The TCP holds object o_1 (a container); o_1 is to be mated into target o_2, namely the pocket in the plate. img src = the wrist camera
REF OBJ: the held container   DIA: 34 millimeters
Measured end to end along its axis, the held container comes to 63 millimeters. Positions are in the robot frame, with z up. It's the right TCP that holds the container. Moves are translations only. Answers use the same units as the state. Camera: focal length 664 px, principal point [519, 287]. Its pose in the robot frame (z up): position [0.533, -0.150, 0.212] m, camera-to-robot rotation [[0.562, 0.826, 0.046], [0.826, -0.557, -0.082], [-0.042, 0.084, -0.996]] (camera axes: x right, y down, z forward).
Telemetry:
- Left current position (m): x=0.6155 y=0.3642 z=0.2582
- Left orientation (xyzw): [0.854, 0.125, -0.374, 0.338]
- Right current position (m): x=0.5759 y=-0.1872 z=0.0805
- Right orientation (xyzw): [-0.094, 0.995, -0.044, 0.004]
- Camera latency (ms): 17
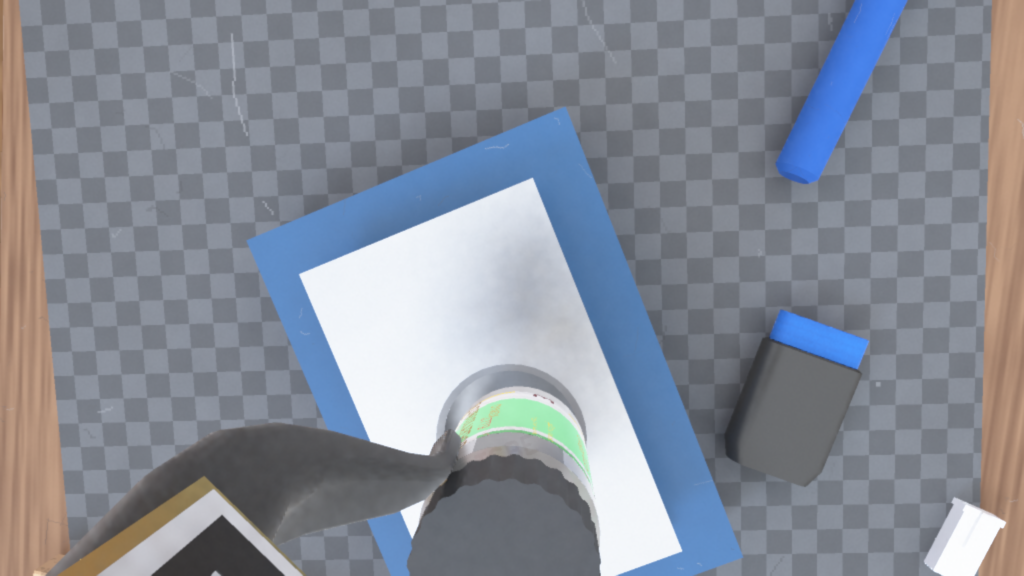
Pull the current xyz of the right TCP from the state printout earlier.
x=0.5759 y=-0.1872 z=0.0805
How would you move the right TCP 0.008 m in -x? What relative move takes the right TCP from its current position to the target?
x=-0.0080 y=0.0000 z=0.0000
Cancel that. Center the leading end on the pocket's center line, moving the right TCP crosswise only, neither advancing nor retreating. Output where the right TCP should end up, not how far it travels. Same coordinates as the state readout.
x=0.5736 y=-0.1886 z=0.0805
